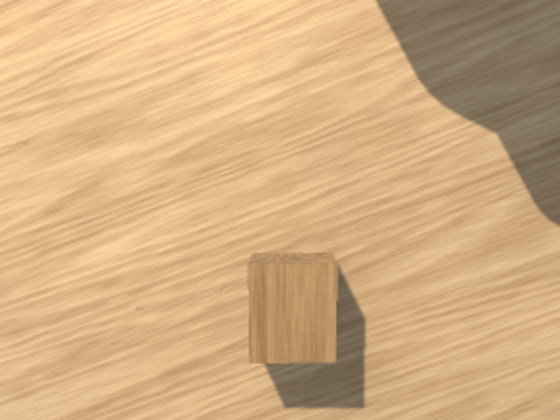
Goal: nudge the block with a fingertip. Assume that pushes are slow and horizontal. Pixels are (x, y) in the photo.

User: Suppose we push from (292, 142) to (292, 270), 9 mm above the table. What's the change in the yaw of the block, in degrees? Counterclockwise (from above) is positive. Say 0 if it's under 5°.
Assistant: 0

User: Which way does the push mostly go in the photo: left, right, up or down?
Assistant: down
